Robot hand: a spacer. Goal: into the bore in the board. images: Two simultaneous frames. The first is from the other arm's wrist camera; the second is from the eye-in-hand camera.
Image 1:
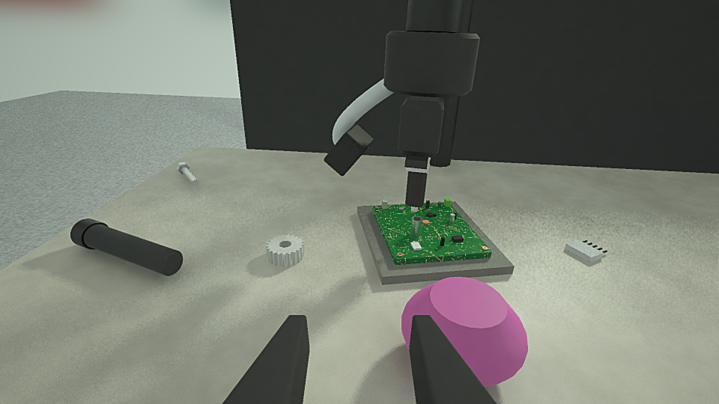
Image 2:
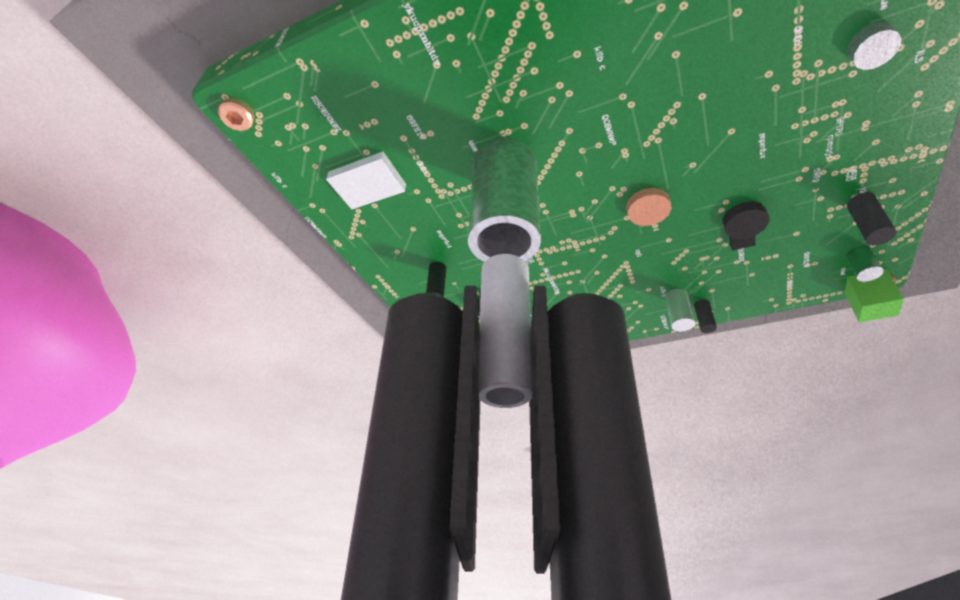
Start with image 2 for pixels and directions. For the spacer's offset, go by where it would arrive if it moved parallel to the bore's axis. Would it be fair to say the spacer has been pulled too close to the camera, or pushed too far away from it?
pulled
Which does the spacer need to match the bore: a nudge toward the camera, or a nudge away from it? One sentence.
It needs a nudge away from the camera.
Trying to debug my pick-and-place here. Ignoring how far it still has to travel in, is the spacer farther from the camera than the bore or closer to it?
Closer
